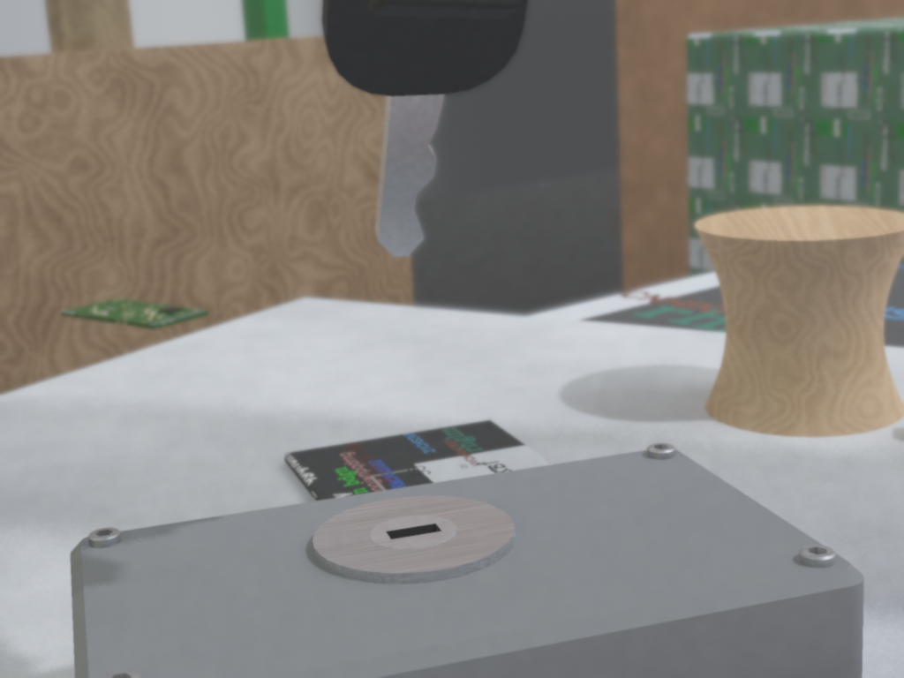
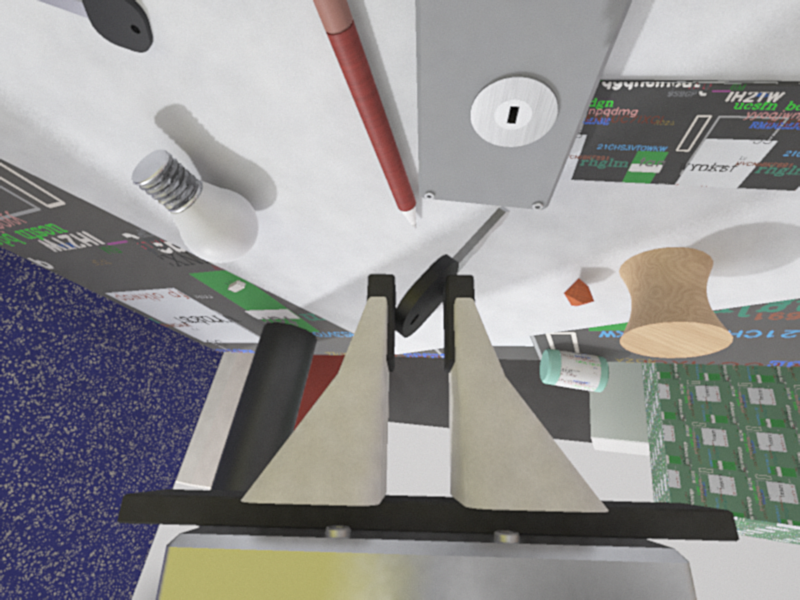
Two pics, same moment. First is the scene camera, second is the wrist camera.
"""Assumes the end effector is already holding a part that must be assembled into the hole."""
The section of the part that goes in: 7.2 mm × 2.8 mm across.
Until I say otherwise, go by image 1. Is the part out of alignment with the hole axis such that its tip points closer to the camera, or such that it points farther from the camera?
farther
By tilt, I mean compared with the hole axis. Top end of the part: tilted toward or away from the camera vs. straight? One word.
toward
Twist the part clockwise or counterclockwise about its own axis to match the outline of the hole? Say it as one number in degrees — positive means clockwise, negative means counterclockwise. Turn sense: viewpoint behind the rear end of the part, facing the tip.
-2
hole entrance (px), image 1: (413, 531)
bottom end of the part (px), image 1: (399, 250)
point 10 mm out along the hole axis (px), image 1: (409, 468)
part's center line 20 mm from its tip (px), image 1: (411, 134)
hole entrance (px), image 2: (513, 115)
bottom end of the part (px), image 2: (505, 210)
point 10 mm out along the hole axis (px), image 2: (511, 134)
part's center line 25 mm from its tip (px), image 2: (457, 263)
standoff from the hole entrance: 42.9 mm
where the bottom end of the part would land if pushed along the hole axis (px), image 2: (512, 116)
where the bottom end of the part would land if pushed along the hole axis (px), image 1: (418, 531)
